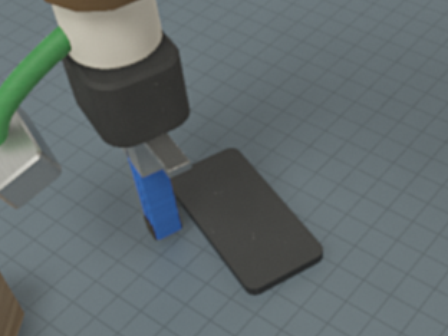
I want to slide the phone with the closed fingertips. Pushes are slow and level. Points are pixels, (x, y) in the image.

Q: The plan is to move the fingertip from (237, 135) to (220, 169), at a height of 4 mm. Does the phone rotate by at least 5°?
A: Yes.

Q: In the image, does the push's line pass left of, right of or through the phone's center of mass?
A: Left of it

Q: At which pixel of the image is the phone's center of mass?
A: (242, 216)
